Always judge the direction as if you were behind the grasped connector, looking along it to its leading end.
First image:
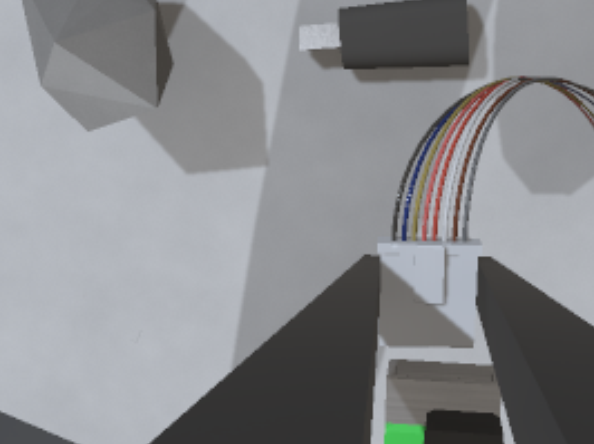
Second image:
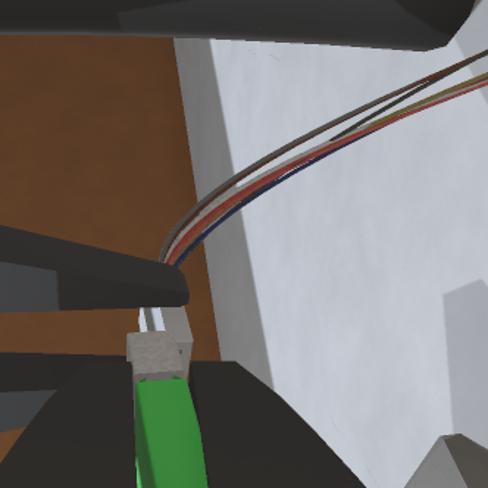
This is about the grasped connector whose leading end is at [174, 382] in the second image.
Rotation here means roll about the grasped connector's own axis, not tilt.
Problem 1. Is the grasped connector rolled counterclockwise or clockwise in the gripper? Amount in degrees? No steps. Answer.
0 degrees
